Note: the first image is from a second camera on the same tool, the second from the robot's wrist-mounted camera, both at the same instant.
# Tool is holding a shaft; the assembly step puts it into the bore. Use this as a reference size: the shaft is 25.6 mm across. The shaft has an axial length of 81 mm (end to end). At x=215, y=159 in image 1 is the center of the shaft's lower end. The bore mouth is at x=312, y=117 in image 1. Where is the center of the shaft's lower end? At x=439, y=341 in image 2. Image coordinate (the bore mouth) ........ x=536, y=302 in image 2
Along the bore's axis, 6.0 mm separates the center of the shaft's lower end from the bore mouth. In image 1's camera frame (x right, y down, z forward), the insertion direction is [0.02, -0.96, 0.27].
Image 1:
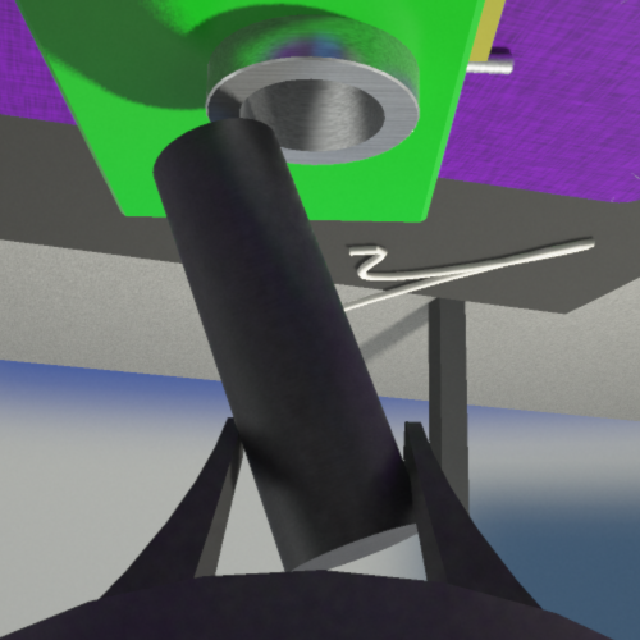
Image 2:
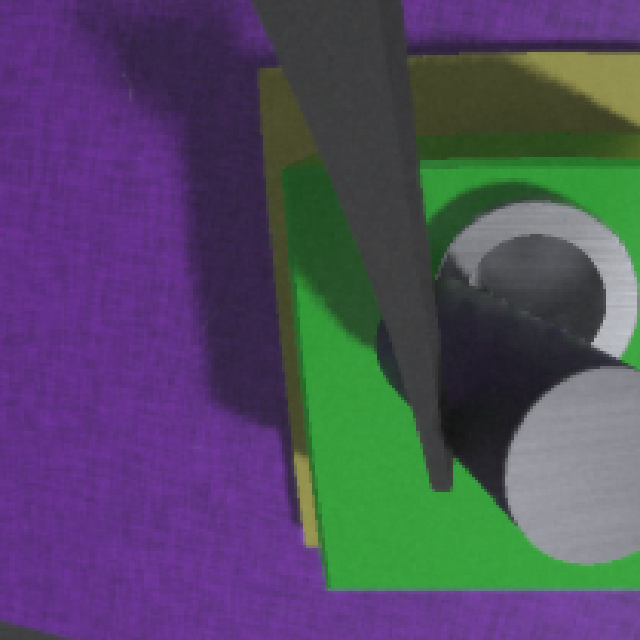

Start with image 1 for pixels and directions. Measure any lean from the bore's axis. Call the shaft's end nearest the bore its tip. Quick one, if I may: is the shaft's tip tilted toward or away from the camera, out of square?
Away
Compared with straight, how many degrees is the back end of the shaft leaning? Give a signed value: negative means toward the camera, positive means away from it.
-6°
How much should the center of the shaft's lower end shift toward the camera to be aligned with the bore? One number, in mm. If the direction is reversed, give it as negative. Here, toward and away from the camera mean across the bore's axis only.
7.6
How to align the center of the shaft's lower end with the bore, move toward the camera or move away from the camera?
toward
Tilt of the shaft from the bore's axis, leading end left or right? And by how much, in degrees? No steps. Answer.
left, 20 degrees
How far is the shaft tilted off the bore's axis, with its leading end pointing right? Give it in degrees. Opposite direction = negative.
-20
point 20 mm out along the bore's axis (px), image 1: x=309, y=214
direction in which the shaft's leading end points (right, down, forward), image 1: [-0.33, -0.88, 0.33]
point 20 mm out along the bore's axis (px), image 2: x=534, y=330
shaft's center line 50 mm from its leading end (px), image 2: x=522, y=405
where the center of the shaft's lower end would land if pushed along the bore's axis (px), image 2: x=442, y=333
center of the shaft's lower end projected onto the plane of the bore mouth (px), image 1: x=217, y=131
